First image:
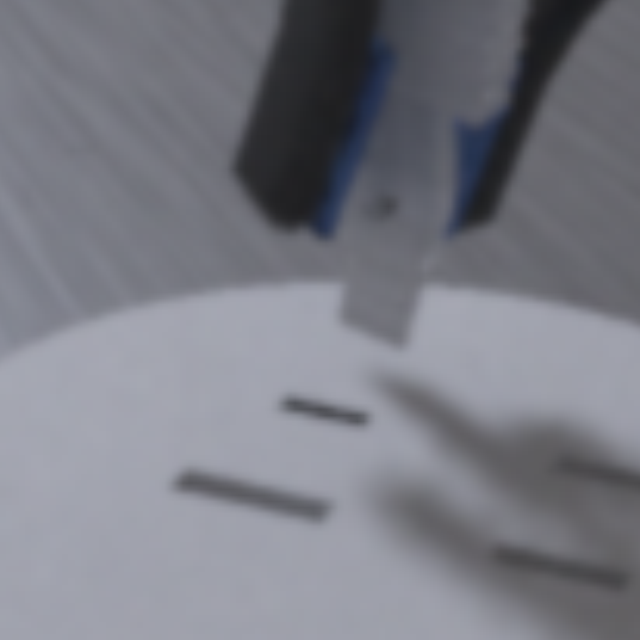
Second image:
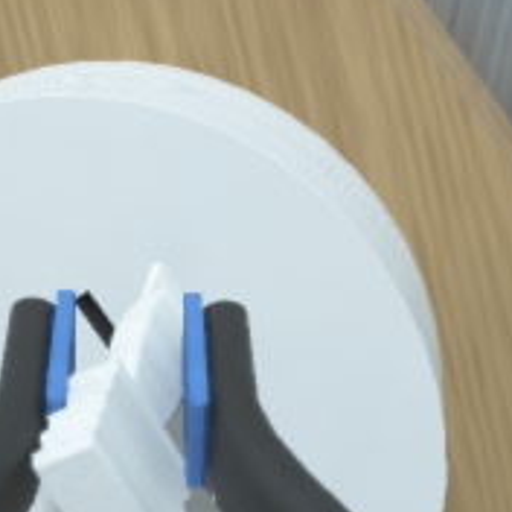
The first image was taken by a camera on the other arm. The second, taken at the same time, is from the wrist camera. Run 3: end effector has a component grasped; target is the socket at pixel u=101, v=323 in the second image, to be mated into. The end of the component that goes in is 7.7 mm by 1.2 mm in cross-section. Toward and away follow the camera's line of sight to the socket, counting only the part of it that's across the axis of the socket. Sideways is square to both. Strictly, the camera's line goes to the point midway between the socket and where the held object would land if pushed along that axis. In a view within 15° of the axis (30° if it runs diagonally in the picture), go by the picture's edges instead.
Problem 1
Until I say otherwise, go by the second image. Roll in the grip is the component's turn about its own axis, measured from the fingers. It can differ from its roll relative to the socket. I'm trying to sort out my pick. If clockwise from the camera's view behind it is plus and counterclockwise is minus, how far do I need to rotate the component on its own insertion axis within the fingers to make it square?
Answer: 32°
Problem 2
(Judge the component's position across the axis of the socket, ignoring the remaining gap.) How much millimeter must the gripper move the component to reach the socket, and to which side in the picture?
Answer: 5.7 mm to the left
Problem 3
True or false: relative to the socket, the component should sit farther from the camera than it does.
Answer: True
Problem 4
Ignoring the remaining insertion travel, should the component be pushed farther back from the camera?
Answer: Yes.
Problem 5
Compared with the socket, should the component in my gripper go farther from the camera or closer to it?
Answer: It should go farther from the camera.
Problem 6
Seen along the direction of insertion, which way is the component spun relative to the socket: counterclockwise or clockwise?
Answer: It's spun clockwise.
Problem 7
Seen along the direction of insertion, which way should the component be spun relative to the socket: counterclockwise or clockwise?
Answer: It should be spun counterclockwise.
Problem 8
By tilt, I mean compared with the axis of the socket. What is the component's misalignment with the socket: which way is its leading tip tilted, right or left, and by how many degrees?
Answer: Left, 5 degrees
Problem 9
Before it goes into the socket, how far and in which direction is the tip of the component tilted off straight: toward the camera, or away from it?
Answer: 9° toward the camera
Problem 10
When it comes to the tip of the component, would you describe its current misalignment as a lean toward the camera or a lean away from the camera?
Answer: Toward
